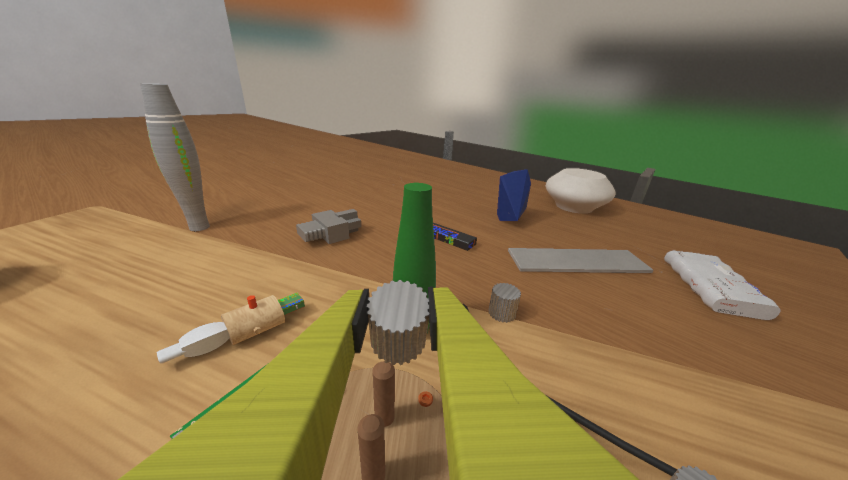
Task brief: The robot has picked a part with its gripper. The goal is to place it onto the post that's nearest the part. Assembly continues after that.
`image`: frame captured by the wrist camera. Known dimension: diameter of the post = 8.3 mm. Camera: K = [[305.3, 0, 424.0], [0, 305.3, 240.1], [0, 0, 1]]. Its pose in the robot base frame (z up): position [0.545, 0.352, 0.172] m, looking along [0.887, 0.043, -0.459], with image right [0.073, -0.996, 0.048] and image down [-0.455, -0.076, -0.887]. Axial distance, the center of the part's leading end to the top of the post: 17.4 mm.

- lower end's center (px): x=398, y=338
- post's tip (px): x=383, y=367
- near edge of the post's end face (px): x=383, y=373
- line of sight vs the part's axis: 30°
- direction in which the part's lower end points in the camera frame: [-0.06, 0.74, 0.67]
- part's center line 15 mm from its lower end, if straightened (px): x=398, y=303
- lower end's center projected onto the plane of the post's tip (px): x=398, y=373

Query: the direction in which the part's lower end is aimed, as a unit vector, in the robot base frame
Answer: [0.25, 0.04, -0.97]

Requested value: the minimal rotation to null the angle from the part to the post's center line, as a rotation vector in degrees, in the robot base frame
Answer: [-2, 15, 0]

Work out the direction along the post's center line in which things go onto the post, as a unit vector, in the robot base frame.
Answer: [0.00, 0.00, -1.00]

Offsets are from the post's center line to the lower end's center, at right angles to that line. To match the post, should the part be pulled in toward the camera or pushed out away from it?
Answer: Pushed out

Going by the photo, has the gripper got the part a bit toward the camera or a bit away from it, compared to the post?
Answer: A bit toward the camera, 3.1 mm.

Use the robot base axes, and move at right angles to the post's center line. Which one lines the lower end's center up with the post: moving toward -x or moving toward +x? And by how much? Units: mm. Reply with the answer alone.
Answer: +x, 2.1 mm

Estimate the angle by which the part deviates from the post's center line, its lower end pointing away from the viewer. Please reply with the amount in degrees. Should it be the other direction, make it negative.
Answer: 15
